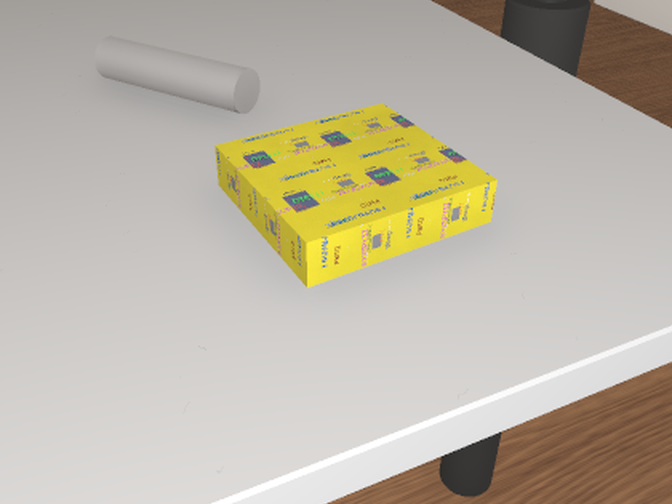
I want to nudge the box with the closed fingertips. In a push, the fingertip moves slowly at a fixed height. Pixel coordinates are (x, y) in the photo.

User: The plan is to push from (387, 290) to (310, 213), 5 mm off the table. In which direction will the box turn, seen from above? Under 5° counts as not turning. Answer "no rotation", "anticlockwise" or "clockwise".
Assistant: clockwise
